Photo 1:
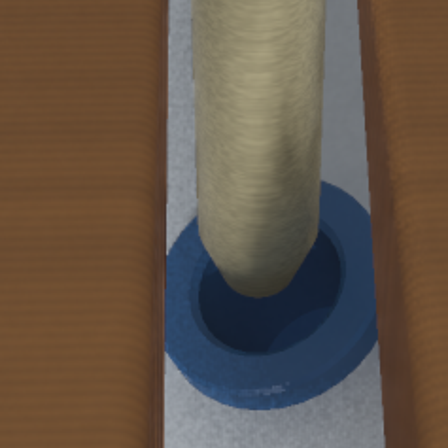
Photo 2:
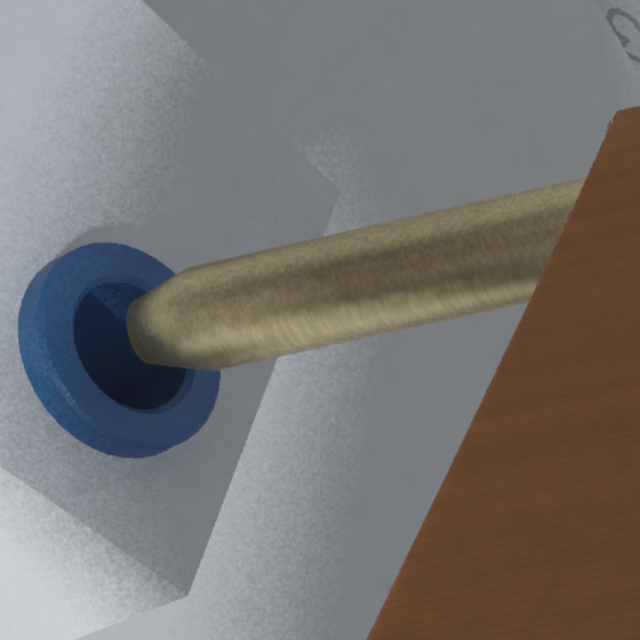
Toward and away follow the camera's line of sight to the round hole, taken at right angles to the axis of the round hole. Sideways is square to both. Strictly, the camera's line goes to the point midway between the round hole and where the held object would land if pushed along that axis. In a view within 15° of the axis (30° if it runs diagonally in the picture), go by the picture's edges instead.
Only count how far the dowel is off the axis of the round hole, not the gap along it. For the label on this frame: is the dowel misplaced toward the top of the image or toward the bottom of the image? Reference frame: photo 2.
Top

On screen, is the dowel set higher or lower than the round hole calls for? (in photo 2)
higher

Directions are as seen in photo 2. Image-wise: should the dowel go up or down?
Down

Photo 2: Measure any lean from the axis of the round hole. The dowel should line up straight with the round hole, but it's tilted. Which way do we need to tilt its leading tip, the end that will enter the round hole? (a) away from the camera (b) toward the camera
a

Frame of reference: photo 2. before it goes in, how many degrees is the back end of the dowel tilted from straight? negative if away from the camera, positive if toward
-15.2°

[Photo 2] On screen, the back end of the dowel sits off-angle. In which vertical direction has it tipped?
Down
